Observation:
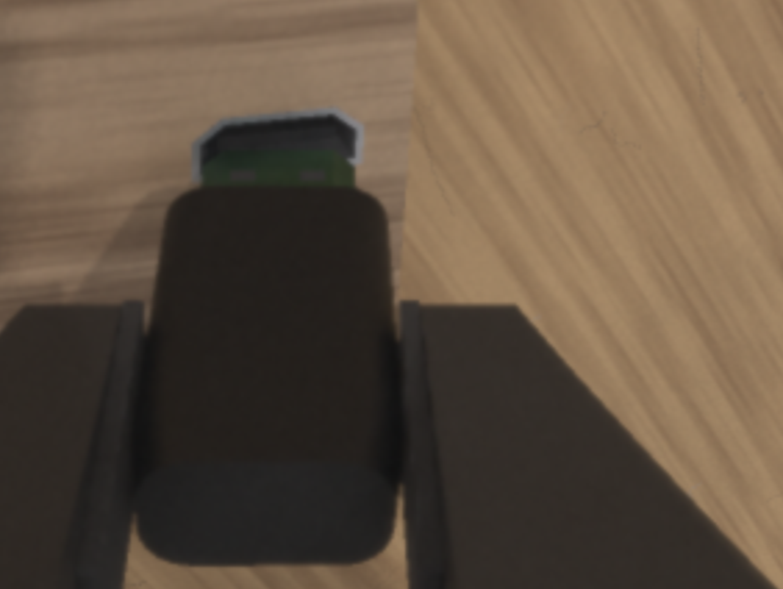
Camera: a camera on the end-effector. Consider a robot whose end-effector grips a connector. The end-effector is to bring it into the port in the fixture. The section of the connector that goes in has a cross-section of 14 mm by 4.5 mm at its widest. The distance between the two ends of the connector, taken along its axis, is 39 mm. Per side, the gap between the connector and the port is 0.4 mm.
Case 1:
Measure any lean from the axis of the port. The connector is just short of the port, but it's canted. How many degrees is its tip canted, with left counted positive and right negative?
-11°
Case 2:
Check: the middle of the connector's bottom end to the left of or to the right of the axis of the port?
left
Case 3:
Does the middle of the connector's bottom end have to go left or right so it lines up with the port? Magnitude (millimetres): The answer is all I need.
1 mm right
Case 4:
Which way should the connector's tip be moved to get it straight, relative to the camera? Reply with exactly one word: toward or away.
toward
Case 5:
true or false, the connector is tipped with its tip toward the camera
false
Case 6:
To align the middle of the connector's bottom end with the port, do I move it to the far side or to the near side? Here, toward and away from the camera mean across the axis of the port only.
near side
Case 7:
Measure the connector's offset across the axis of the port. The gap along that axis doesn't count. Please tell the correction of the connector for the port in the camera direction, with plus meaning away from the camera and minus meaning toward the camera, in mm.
-2 mm
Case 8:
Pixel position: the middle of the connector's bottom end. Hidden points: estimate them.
(279, 168)
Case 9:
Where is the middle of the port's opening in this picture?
(278, 142)
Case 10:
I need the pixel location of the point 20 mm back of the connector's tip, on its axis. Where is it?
(273, 320)
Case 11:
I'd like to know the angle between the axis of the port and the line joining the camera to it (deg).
38
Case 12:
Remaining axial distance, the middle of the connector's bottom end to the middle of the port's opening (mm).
2 mm
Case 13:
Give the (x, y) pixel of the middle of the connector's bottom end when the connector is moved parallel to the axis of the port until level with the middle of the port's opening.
(276, 158)
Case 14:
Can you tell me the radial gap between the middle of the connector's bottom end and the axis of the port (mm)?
2
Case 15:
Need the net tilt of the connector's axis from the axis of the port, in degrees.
12
